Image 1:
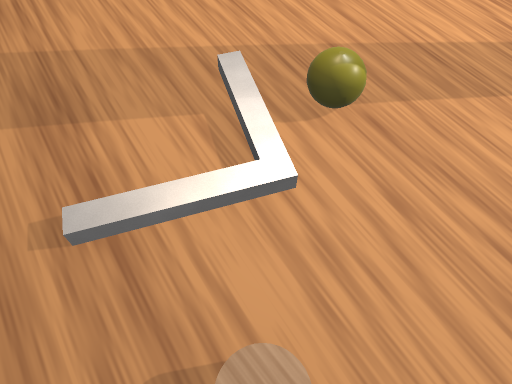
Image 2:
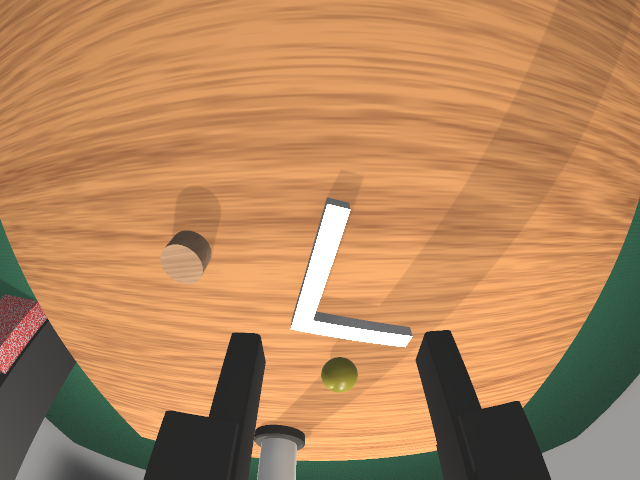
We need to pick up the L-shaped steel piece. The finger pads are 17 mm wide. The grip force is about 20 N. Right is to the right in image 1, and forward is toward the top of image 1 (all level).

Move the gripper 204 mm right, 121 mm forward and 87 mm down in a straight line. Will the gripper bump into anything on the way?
No
